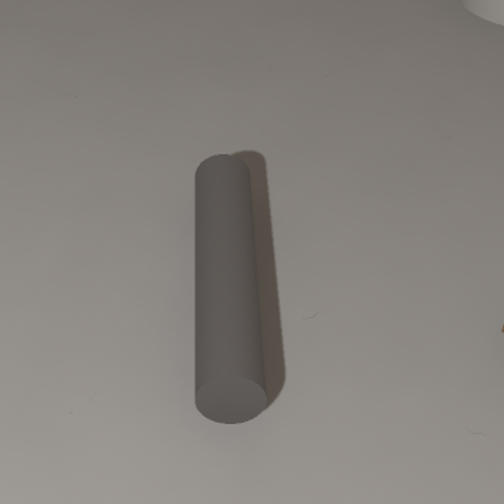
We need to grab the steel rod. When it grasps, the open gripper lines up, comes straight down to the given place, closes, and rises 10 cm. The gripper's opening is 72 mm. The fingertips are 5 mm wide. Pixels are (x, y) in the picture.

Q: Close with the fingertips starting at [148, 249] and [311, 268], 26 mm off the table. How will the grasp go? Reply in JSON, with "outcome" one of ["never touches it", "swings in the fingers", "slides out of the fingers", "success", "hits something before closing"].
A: {"outcome": "slides out of the fingers"}
